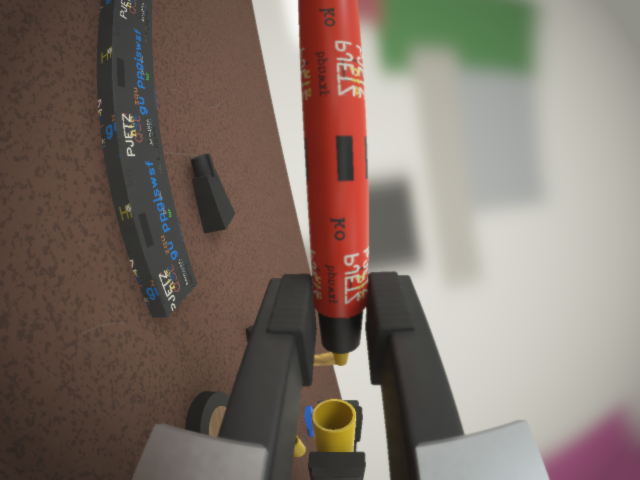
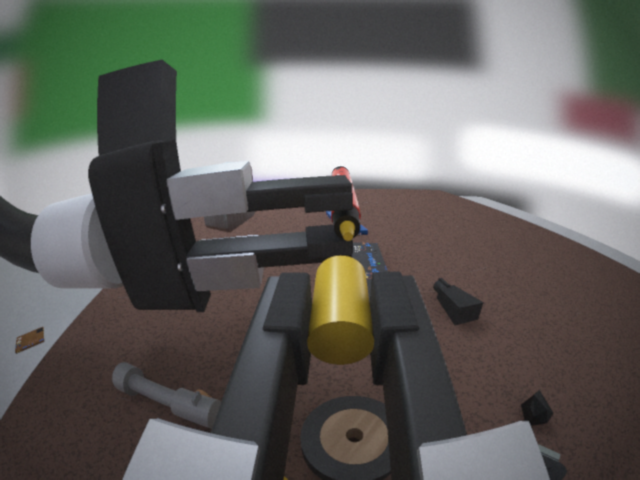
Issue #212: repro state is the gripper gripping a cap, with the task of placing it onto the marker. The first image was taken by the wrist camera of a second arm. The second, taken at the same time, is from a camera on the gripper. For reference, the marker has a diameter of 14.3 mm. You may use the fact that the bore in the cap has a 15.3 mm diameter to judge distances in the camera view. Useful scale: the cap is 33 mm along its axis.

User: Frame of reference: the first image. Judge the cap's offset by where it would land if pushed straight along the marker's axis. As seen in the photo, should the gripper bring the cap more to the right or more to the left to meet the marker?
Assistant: It should bring it more to the right.
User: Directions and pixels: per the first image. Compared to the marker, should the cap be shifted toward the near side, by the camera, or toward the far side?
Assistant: Toward the far side, 4 mm.
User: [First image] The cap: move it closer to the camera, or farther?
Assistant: Farther
